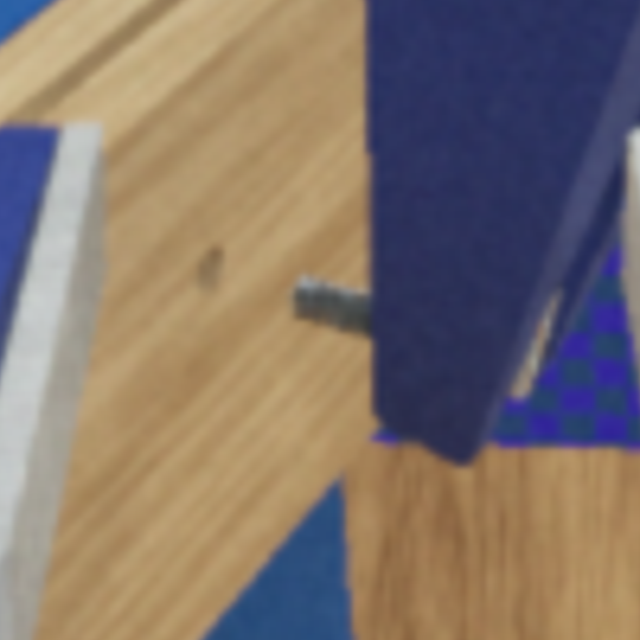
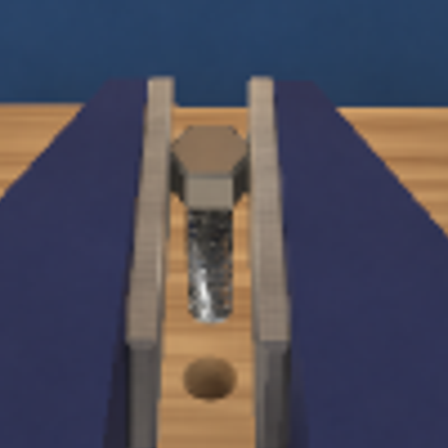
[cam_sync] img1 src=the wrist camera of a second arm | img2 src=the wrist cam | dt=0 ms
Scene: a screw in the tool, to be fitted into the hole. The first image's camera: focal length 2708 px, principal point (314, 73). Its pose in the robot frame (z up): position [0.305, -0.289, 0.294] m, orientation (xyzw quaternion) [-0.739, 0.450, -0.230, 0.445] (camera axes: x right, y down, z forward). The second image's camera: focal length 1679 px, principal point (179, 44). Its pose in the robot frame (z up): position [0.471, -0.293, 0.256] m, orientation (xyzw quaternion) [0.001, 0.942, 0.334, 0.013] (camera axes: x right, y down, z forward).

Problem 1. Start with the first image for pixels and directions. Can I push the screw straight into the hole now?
Yes. It's lined up and straight, so slide it straight in.
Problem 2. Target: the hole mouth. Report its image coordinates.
(211, 272)
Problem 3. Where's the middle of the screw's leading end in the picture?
(299, 296)
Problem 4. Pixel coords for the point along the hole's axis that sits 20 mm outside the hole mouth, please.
(408, 325)
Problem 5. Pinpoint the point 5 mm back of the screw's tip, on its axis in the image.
(349, 310)
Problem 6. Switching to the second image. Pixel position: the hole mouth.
(209, 378)
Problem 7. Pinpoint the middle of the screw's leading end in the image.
(210, 308)
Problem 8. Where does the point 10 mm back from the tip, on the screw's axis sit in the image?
(210, 226)
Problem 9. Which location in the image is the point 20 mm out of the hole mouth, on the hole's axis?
(210, 219)
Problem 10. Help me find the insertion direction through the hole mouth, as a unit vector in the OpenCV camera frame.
[0.01, 0.78, 0.63]
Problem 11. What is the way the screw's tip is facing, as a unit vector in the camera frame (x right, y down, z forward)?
[0.02, 0.78, 0.63]
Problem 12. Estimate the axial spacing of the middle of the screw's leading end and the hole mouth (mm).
9
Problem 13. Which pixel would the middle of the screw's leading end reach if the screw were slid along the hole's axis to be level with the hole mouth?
(210, 378)
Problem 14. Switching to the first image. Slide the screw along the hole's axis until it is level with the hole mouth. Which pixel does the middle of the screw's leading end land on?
(210, 272)
